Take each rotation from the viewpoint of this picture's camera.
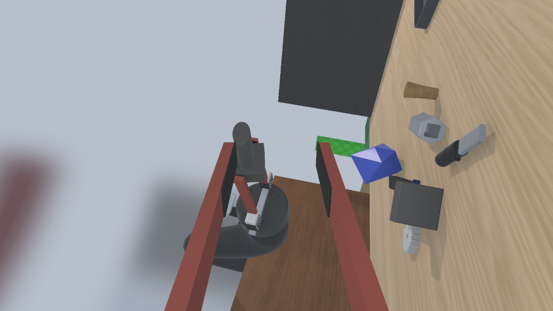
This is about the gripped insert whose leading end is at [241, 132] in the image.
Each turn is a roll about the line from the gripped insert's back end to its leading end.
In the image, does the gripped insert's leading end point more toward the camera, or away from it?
Toward
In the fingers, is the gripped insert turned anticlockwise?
Yes
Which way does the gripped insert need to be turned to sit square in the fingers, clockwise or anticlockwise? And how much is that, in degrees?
Clockwise, 17.6°
